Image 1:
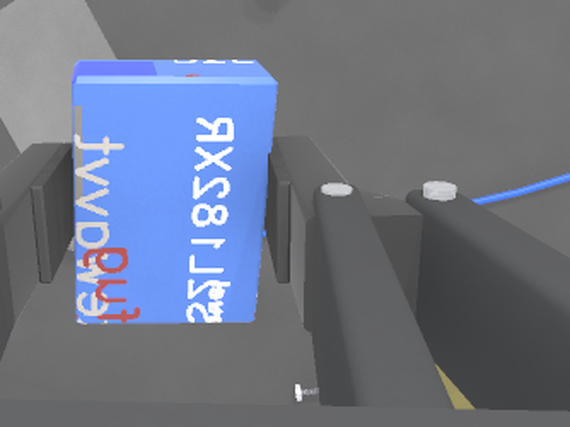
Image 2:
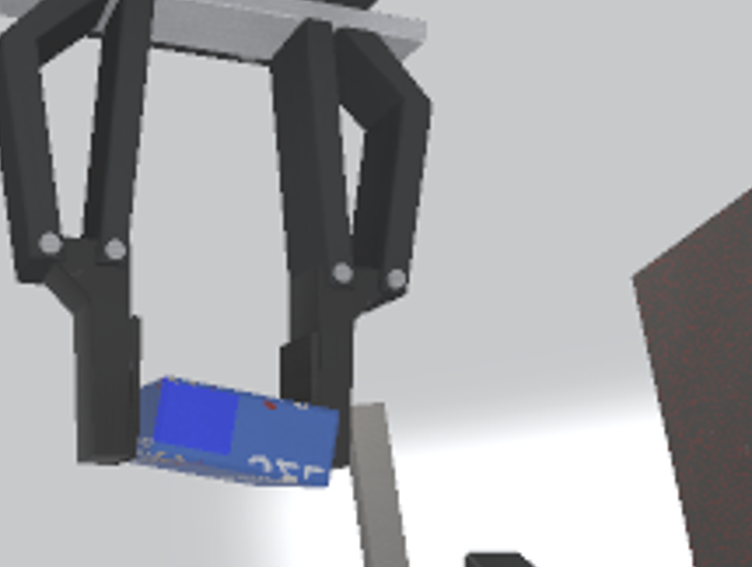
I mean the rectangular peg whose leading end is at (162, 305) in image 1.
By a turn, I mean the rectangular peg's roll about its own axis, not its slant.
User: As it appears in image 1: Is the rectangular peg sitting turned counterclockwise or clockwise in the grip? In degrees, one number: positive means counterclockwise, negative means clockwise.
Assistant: +8
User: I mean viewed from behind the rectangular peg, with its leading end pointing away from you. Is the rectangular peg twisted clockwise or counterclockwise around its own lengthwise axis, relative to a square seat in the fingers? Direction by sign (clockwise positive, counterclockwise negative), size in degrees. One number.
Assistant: -8
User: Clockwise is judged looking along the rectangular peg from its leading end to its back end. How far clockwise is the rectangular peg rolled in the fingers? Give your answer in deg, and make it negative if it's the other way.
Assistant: +8
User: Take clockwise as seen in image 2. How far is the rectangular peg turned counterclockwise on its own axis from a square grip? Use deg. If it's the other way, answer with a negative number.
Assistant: -8
